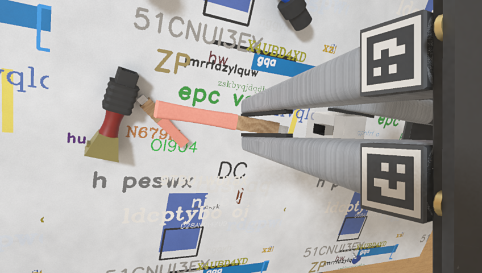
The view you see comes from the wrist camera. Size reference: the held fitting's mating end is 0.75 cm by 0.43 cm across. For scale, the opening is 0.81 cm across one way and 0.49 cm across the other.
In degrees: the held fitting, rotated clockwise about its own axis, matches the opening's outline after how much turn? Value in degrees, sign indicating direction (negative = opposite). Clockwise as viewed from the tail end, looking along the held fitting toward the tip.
+2
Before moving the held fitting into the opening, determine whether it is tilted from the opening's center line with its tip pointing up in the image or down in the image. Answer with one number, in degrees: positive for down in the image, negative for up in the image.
+9
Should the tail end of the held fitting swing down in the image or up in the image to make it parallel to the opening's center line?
Down
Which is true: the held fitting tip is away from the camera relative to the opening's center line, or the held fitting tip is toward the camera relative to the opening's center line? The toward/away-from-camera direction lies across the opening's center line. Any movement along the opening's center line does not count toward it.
Away
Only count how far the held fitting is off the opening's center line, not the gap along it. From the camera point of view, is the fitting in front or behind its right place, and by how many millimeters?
Behind, 2.3 mm
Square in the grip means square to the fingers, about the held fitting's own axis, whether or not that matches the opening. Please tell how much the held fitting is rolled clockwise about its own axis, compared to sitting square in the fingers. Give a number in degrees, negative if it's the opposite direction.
+7
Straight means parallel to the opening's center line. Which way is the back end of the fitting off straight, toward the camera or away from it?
Away from the camera, by 7°.
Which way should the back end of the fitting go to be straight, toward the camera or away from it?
Toward the camera, by 7°.
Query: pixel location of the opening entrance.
(318, 129)
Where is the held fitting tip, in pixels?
(284, 130)
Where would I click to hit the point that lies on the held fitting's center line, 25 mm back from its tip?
(238, 122)
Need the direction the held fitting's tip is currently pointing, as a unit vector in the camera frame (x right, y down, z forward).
[0.91, 0.13, 0.39]
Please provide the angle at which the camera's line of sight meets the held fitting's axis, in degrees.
60
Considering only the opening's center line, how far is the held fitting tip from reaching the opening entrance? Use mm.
21.1 mm
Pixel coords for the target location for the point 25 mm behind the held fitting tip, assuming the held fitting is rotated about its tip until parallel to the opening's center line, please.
(241, 130)
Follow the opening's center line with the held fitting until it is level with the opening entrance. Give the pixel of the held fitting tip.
(315, 129)
